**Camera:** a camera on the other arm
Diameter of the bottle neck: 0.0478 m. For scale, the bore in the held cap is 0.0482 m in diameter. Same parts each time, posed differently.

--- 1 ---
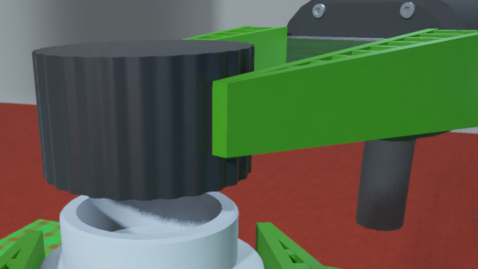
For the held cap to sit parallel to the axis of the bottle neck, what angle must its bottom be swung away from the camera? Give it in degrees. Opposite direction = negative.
0

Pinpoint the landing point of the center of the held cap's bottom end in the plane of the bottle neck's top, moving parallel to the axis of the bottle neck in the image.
(149, 207)

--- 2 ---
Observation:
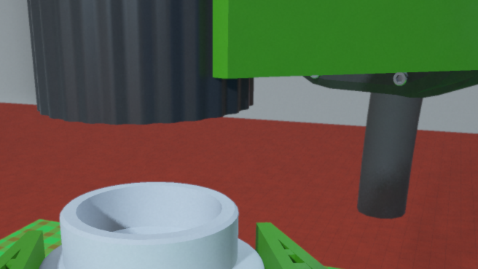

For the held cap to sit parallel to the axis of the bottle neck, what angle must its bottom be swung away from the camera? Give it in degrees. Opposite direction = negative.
0

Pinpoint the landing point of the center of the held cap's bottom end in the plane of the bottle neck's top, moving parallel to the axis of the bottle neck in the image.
(149, 207)

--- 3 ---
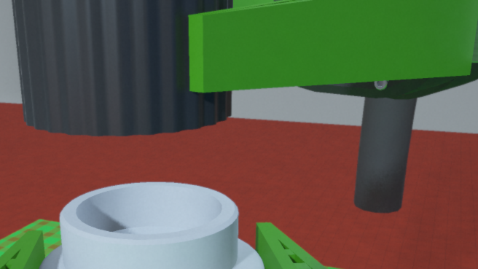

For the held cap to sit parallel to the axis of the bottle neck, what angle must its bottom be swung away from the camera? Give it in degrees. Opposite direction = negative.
0

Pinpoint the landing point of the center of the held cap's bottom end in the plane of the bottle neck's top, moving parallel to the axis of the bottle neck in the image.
(132, 201)

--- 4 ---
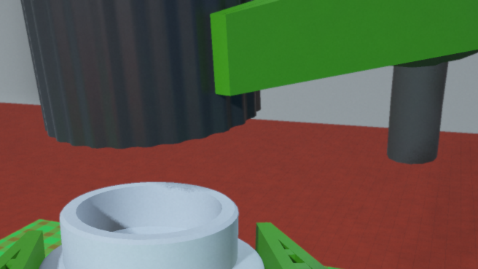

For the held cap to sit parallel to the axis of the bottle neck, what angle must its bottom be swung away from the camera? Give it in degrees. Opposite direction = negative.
-5

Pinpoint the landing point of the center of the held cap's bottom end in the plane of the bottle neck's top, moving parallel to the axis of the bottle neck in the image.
(155, 208)

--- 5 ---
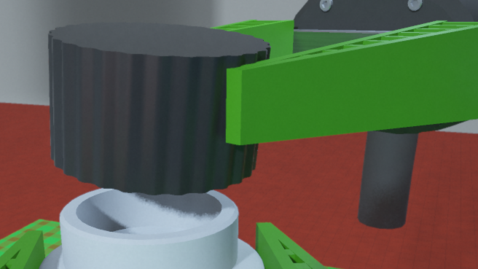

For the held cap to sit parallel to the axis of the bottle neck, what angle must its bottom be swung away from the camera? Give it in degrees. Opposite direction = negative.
-5

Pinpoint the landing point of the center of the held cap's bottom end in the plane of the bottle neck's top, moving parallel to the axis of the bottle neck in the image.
(155, 203)

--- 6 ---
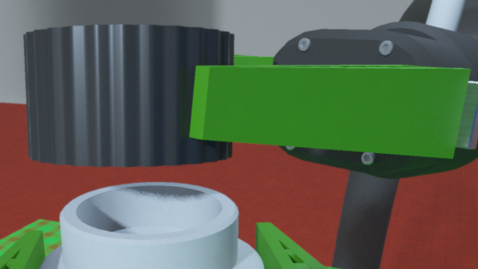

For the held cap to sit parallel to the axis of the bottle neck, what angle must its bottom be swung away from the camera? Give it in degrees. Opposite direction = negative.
9

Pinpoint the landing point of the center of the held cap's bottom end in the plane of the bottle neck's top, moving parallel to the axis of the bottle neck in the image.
(133, 201)
